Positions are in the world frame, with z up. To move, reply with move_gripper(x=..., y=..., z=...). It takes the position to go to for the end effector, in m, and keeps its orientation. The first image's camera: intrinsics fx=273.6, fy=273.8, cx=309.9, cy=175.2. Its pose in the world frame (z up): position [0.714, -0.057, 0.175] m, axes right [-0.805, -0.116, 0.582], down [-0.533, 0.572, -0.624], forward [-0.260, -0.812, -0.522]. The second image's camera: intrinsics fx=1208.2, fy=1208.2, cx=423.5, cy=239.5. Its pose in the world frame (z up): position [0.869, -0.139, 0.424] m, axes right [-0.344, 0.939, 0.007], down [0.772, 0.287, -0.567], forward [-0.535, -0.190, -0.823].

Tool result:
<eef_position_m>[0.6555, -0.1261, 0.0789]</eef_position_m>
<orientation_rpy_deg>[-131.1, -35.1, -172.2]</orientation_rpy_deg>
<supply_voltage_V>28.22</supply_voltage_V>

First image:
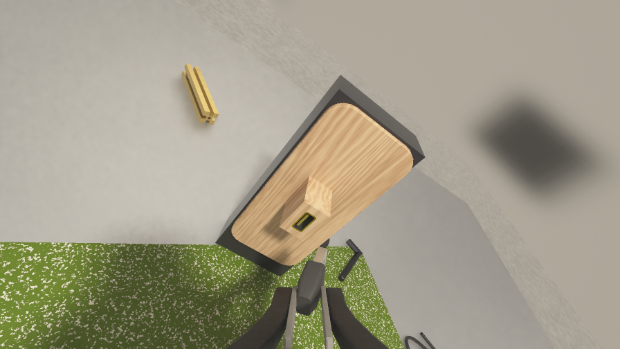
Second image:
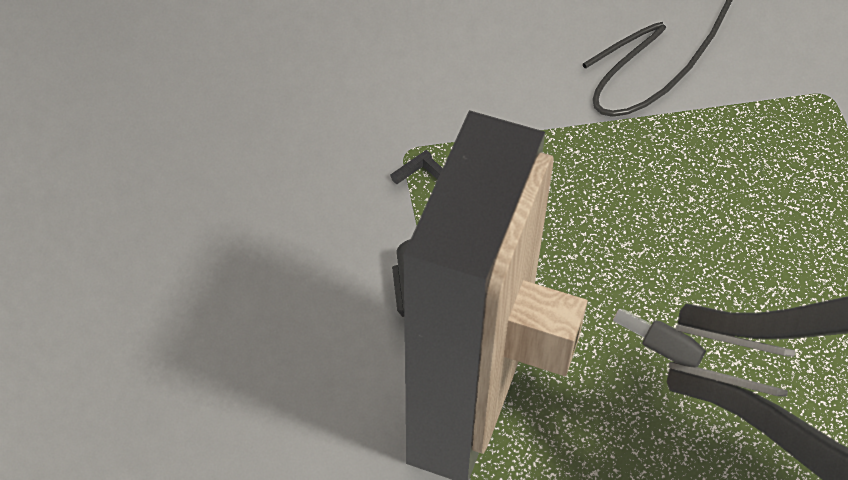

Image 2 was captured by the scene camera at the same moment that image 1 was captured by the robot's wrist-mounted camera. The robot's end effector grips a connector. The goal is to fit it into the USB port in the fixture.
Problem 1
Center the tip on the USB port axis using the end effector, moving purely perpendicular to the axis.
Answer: move_gripper(x=0.6716, y=-0.1261, z=0.0830)
